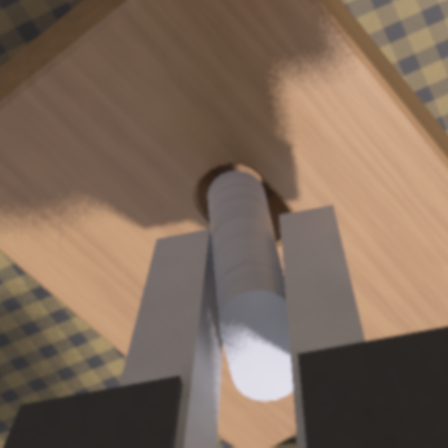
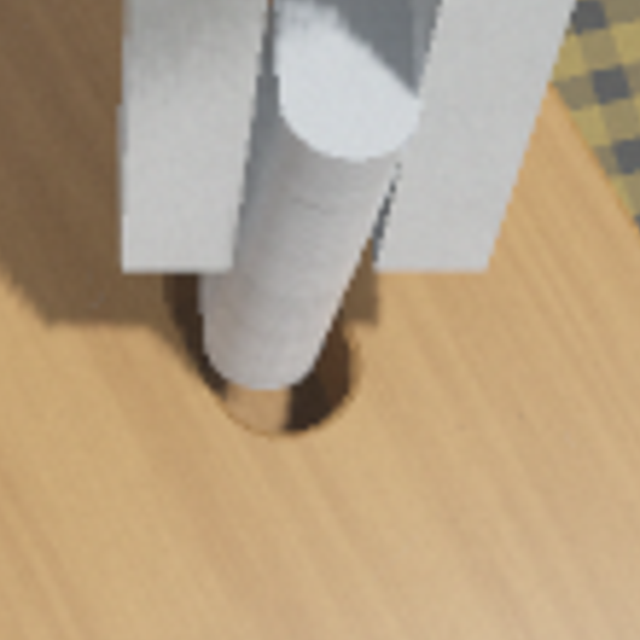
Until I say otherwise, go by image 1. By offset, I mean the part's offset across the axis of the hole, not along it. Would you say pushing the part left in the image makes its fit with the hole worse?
Yes
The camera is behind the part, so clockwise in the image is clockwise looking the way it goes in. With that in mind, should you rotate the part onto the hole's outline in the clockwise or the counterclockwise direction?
Rotate it in the counterclockwise direction.
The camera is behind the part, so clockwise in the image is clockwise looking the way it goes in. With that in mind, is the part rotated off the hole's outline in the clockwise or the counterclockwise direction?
It's rotated off in the clockwise direction.
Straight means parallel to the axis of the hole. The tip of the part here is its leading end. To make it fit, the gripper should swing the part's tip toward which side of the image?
Right
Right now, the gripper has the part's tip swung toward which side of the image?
Left
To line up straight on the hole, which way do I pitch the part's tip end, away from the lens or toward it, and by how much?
Toward the lens, 8°
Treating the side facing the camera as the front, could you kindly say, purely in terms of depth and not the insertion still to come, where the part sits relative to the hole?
In front of it
